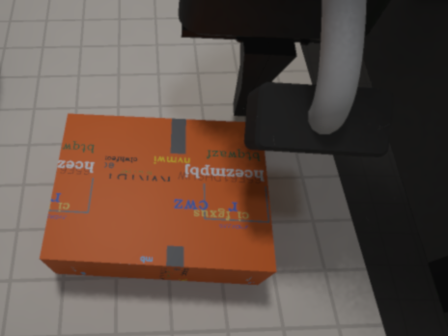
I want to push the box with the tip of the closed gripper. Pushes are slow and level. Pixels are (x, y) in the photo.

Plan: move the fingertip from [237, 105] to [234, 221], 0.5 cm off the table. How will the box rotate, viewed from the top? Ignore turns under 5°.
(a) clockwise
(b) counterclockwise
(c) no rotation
a
